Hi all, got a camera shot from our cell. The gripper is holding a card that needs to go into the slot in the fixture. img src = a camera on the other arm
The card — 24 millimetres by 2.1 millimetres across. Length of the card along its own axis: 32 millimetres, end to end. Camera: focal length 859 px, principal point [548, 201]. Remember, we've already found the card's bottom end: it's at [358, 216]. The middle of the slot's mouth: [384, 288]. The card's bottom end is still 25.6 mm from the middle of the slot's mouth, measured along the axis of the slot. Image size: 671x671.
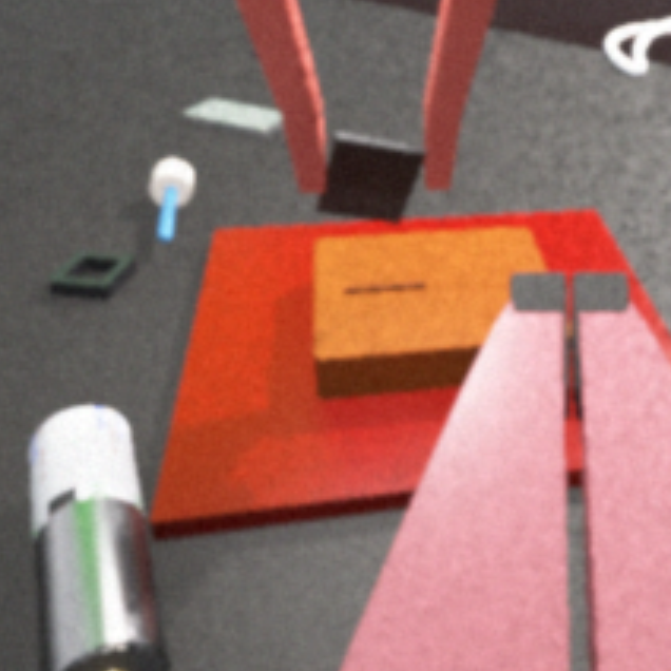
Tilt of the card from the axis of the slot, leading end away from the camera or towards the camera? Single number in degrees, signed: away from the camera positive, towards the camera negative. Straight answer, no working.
+25
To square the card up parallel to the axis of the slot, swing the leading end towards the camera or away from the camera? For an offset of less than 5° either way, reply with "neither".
towards
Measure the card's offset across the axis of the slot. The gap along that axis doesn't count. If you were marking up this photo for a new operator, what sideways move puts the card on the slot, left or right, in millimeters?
Right, 6.9 mm
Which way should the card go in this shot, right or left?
It should go right.
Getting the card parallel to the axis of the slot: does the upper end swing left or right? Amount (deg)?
13° left
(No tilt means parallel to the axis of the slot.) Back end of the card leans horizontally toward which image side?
Right
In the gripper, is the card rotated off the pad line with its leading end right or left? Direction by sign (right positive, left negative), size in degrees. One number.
-13
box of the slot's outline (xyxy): [342, 283, 425, 293]
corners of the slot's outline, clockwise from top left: [342, 288], [424, 283], [425, 287], [343, 293]
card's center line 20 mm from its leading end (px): [372, 172]
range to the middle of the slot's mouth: 26.7 cm
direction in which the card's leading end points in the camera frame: [-0.36, 0.61, 0.71]
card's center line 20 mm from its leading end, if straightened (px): [355, 152]
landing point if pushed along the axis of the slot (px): [361, 291]
